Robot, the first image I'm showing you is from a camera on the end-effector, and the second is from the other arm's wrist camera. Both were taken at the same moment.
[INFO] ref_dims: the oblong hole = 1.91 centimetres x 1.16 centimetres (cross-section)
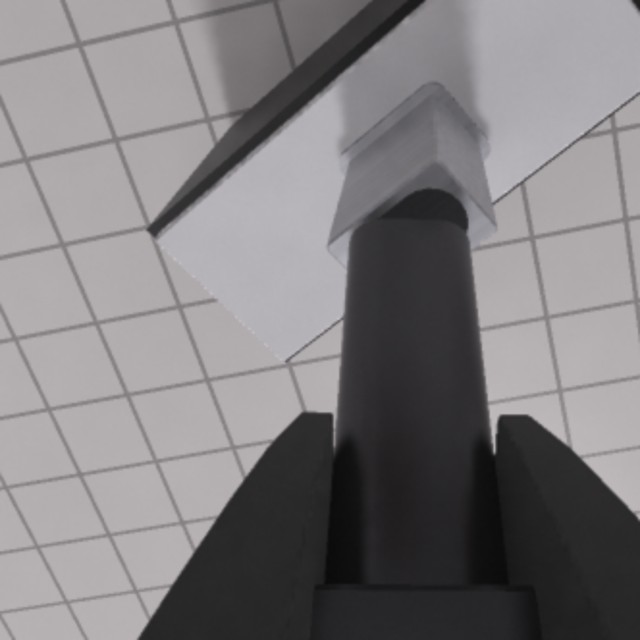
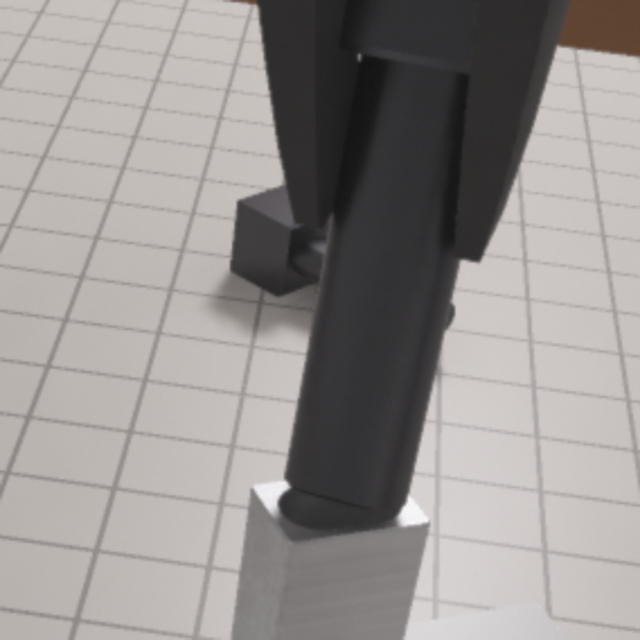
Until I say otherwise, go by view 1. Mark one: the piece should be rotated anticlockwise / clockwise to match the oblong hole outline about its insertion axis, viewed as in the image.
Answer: anticlockwise
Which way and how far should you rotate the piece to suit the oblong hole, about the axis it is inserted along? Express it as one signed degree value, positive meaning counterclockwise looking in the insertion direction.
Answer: +43°
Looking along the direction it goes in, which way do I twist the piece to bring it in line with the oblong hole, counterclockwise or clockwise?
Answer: Twist it 43° counterclockwise.
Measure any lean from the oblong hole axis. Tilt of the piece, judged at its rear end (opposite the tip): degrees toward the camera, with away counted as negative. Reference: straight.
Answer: -16°
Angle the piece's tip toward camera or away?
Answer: away
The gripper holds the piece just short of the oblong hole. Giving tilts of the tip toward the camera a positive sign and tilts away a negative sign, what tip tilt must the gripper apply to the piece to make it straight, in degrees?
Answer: -16°
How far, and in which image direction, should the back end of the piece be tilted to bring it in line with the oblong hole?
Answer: 2° to the left
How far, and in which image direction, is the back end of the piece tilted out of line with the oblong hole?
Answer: 2° to the right
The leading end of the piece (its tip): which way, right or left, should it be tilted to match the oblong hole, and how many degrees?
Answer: Right, 2°
